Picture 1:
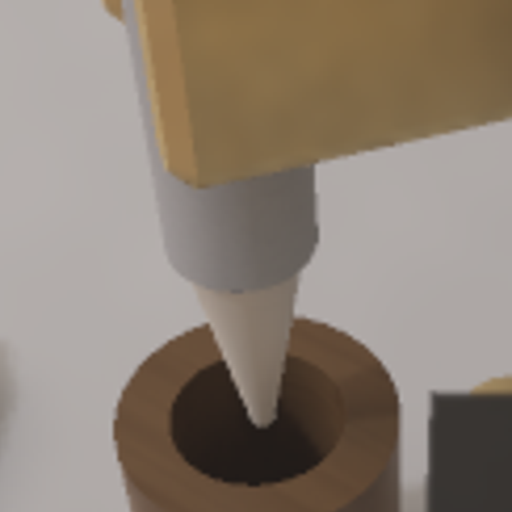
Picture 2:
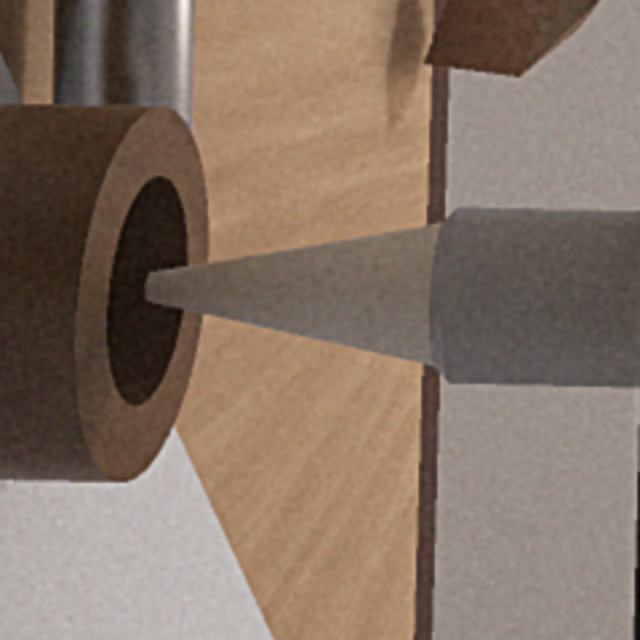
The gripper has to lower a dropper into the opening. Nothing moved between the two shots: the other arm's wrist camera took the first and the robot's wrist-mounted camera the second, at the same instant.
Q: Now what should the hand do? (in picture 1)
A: It's lined up and straight, so slide it straight in.
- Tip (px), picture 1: [262, 417]
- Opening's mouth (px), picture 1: [257, 416]
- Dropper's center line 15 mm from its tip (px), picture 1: [248, 299]
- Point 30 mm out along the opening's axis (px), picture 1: [227, 155]
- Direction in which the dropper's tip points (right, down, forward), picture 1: [0.00, 0.63, 0.78]
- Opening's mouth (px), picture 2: [150, 288]
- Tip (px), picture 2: [150, 286]
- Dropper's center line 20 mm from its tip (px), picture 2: [430, 293]
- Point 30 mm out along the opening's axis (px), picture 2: [568, 297]
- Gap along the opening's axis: 0.2 mm
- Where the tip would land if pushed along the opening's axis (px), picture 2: [148, 286]
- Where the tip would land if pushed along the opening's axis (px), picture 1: [263, 419]
